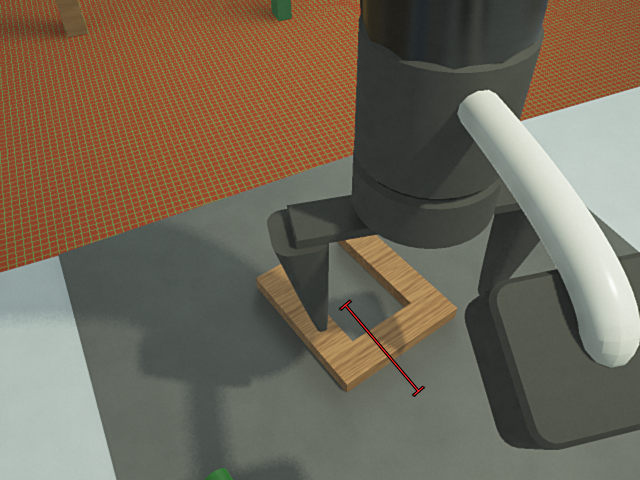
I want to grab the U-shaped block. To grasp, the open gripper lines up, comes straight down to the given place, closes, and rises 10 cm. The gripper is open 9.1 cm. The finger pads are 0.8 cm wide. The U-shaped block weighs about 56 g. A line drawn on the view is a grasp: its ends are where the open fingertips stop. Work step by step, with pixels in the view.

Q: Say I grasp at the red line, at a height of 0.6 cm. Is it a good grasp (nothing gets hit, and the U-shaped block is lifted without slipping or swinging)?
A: Open fingertips: (345, 305) and (418, 391)
Way in: clear.
The fingers overlap it by 0.6 cm from their tips.
Width at the pads: 2.5 cm
Once gripped, the pads press on it head-on.
Weight: about 56 g
Center of mass: (361, 304), 4.0 cm horizontally from the middle of where it's gripped
The pads can hold that.
Answer: Yes.
